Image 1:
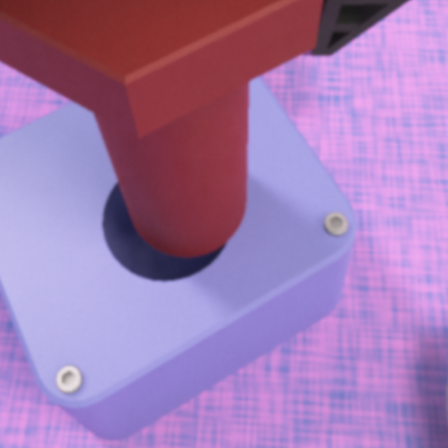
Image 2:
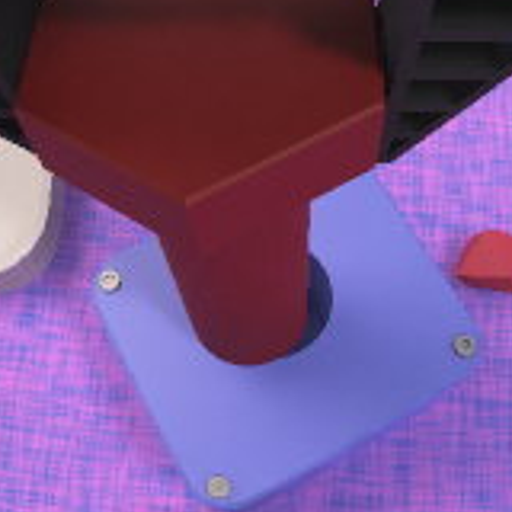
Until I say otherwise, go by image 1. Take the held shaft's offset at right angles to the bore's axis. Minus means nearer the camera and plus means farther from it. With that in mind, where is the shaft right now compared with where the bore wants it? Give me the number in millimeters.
+2.0 mm
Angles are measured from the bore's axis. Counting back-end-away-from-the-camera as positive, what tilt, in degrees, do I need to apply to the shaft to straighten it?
4 degrees
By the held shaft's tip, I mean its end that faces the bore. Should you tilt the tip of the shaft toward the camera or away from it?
toward
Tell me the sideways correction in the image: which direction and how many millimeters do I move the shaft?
Left, 4.6 mm
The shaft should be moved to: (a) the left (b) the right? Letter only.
a
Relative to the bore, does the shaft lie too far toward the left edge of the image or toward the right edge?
It lies too far toward the right edge.
